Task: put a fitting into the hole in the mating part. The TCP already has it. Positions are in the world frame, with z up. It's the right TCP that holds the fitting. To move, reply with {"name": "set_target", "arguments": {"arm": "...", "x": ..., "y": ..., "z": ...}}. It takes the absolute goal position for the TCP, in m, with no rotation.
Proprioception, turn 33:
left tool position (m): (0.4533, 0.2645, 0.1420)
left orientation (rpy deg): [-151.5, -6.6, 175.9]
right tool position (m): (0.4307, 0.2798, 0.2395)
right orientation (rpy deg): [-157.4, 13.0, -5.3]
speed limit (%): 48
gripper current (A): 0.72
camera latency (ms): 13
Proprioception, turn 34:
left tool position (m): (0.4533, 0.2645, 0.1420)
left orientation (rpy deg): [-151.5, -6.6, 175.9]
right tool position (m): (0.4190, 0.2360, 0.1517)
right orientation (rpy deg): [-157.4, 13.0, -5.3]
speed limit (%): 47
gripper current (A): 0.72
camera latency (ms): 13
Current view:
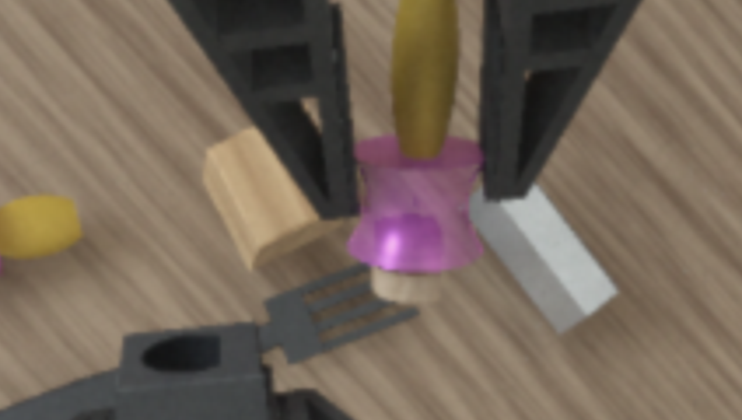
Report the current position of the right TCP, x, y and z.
(0.4190, 0.2360, 0.1517)

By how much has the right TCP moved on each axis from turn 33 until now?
(-0.0117, -0.0438, -0.0878)

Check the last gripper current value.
0.72 A

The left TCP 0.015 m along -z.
{"name": "set_target", "arguments": {"arm": "left", "x": 0.4533, "y": 0.2645, "z": 0.1270}}
